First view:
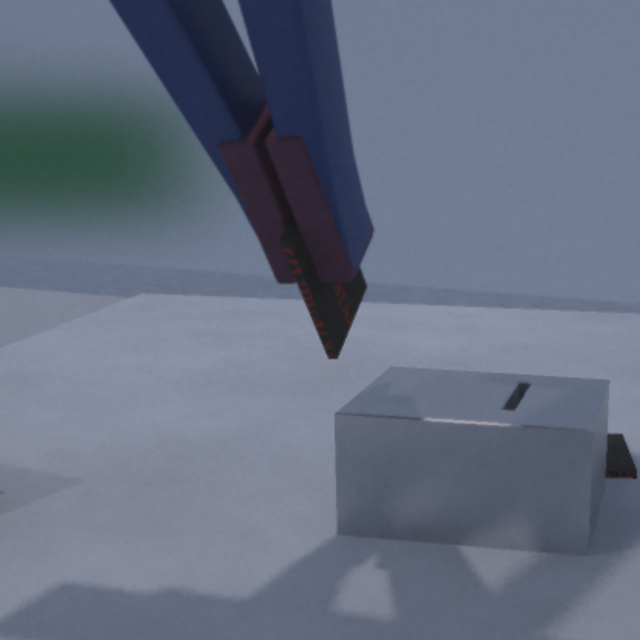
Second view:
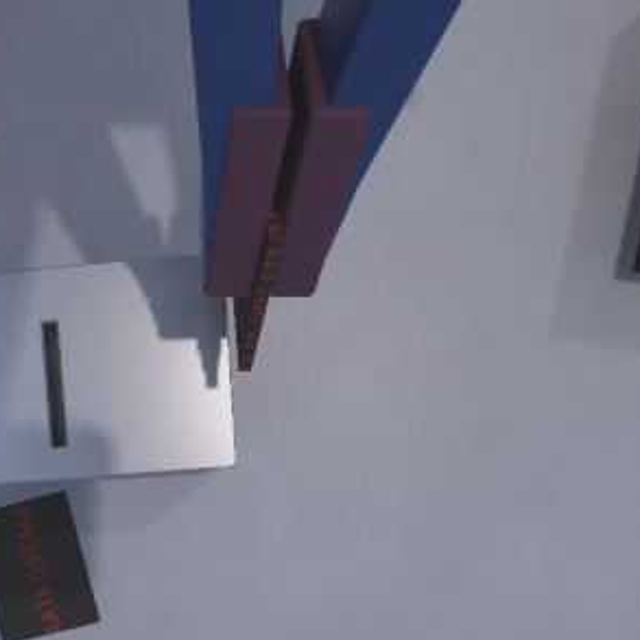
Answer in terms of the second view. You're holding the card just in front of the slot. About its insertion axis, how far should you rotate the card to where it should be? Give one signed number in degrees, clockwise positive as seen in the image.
-3°
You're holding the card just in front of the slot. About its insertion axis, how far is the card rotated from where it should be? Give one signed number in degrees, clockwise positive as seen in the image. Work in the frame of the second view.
+3°
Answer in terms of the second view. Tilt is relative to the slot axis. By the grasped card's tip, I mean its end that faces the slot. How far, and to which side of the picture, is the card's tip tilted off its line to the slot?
5° to the left
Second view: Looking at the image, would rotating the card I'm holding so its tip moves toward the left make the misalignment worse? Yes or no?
Yes
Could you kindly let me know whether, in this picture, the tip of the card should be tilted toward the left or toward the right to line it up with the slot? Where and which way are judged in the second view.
The tip should be tilted toward the right.
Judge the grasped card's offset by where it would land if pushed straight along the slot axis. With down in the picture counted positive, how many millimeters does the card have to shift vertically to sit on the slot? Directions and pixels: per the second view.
10.9 mm
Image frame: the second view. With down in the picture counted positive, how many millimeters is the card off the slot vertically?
-10.9 mm
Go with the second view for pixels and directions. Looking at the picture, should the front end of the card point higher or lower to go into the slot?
higher
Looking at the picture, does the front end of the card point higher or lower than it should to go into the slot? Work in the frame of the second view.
lower
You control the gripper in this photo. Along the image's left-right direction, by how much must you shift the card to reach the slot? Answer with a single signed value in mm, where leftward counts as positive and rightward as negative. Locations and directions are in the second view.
+36.0 mm
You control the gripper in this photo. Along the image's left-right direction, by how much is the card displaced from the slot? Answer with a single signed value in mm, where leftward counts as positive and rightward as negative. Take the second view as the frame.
-36.0 mm
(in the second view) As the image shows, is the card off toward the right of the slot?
Yes
